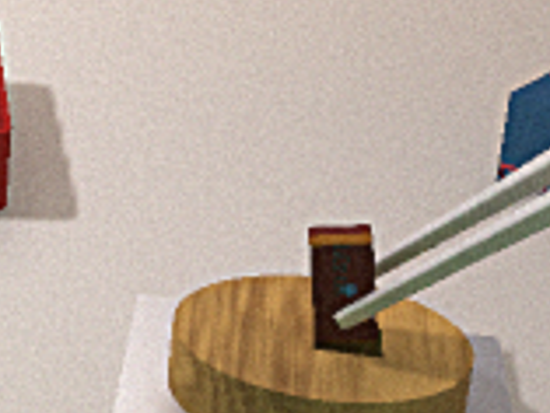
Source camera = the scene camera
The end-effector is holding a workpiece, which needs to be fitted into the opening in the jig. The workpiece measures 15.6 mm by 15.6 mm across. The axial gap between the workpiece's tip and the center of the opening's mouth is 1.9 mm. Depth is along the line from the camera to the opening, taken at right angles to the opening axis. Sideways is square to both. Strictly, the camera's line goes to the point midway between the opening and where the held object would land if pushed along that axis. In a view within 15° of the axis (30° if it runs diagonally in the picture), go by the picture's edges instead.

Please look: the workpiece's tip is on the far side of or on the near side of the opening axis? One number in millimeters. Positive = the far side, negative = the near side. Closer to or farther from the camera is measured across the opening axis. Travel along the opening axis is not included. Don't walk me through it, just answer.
+0.4

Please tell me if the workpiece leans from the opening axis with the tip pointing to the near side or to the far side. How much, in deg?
near side, 4.4 degrees

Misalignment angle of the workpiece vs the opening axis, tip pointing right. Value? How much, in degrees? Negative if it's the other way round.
+9.5

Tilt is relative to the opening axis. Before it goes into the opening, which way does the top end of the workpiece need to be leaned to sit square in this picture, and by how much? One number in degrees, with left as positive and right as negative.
-9.5°

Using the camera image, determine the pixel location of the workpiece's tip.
(345, 331)

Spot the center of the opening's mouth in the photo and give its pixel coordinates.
(347, 339)

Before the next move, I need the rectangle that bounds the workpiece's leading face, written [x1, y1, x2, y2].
[316, 321, 375, 342]

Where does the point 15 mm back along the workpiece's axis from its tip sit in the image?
(342, 277)

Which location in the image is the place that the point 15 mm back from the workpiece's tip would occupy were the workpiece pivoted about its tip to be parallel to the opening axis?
(352, 279)

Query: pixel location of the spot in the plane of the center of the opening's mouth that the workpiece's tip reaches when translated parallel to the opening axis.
(344, 338)
